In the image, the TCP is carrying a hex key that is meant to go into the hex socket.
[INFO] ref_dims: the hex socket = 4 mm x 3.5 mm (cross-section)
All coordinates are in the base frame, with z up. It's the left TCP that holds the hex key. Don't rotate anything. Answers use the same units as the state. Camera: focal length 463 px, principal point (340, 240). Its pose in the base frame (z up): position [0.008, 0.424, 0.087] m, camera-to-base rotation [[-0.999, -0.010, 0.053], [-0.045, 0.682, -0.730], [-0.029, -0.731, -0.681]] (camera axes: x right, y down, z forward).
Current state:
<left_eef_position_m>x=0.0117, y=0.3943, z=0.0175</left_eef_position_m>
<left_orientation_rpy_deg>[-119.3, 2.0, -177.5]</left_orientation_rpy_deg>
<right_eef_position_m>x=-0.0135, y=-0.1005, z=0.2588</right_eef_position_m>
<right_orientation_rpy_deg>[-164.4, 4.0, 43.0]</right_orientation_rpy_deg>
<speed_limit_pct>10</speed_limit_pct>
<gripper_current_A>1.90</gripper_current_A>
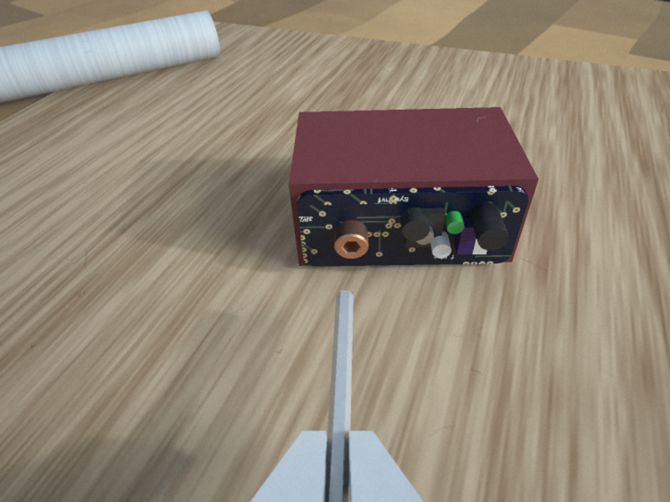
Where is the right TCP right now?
x=-0.0135, y=-0.1005, z=0.2588
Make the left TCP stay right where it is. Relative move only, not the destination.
x=0.0000, y=0.0000, z=0.0000
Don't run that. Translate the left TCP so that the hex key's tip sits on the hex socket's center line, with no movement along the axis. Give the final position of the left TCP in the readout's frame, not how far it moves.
x=0.0102, y=0.3942, z=0.0165
